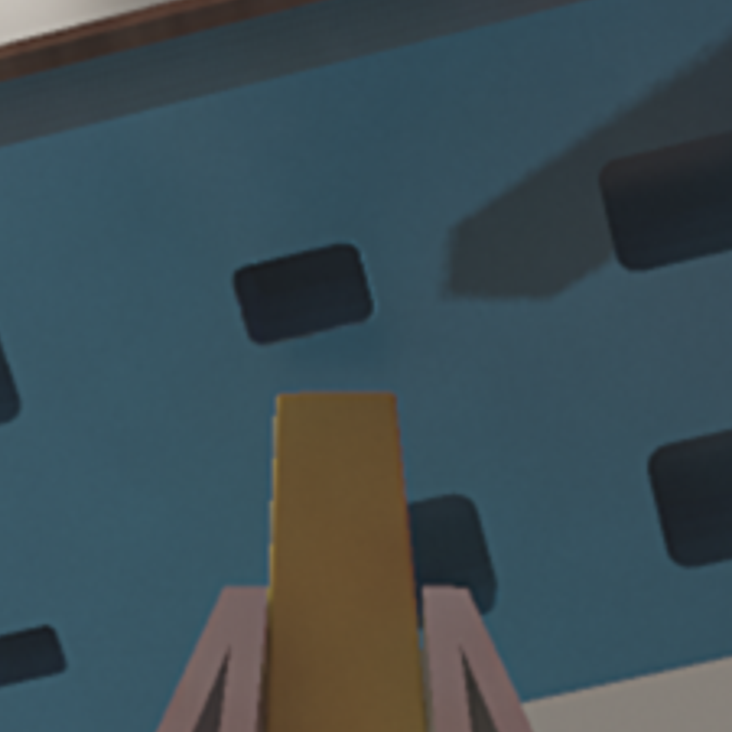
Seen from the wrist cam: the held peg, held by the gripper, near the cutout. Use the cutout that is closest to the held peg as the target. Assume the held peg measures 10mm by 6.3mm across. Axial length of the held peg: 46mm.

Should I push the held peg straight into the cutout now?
No. Tilt the held peg's tail end 3° towards the camera, pivoting on its tip. Twist it 15° counterclockwise, as seen from its tail end. Move the held peg 3.1 mm left and 8.0 mm towards the camera. Then push it straight in.

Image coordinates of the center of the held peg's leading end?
(336, 424)

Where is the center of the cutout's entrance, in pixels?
(304, 294)

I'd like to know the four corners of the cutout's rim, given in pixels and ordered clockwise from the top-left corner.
(229, 269), (356, 239), (378, 318), (253, 348)

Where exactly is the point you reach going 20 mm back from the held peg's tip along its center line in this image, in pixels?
(340, 581)

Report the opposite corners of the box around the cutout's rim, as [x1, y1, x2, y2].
[229, 239, 378, 348]

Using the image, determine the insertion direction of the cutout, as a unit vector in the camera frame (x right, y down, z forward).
[0.01, -0.25, 0.97]

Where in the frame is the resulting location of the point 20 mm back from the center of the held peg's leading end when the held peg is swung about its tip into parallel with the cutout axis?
(335, 568)

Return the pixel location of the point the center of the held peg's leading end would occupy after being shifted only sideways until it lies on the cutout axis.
(302, 334)

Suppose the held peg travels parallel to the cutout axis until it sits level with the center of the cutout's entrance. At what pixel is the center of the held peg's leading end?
(336, 379)
